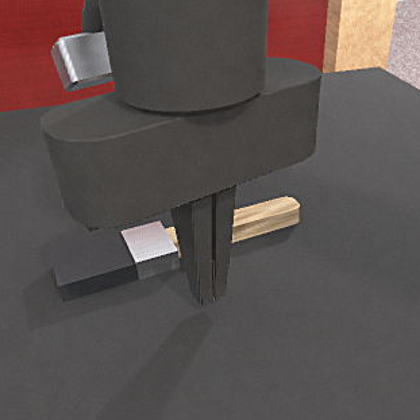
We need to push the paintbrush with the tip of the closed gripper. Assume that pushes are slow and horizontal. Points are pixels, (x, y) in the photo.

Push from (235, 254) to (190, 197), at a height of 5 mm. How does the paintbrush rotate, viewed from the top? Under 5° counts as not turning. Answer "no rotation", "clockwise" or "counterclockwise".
counterclockwise
